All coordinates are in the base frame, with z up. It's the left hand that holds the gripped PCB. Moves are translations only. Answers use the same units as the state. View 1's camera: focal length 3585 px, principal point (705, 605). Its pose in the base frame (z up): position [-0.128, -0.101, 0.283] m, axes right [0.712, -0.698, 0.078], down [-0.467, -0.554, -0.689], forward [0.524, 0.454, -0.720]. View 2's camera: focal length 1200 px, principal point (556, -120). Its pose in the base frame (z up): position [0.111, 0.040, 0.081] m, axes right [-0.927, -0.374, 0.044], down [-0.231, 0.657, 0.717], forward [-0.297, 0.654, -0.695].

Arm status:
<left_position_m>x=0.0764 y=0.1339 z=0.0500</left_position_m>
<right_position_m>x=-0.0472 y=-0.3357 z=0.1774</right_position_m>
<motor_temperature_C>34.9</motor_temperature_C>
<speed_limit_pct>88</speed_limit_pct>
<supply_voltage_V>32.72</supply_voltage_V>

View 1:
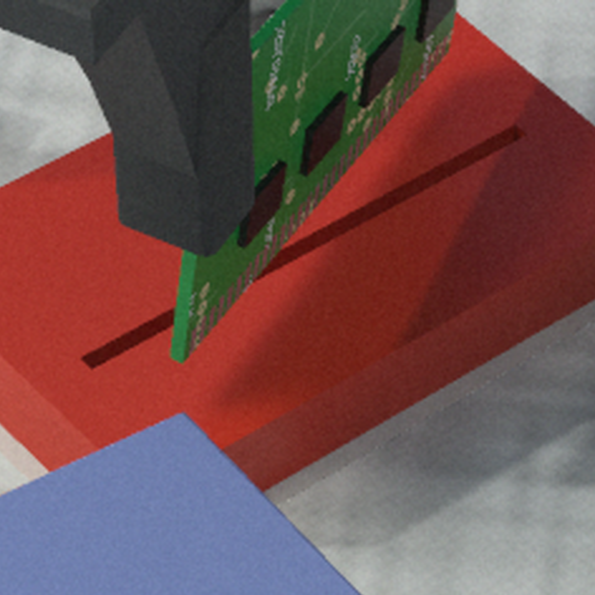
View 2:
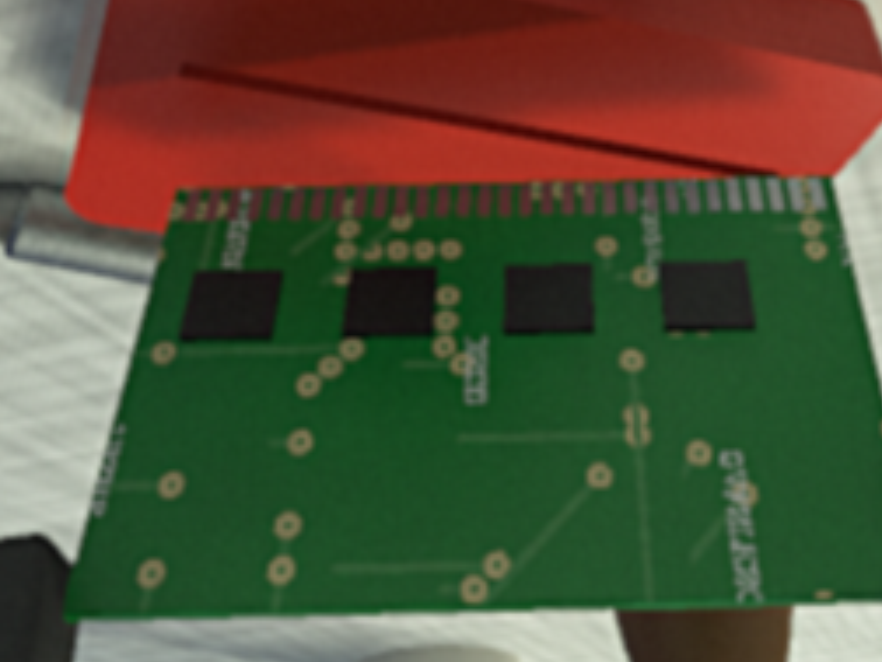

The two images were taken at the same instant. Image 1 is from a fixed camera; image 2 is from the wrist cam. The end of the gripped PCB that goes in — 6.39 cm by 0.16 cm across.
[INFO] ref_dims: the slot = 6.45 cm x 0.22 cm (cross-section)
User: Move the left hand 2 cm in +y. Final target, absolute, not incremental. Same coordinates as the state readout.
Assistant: x=0.0764 y=0.1539 z=0.0500
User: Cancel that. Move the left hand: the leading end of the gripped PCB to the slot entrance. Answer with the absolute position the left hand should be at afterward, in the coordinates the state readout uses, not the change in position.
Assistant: x=0.0765 y=0.1347 z=0.0430
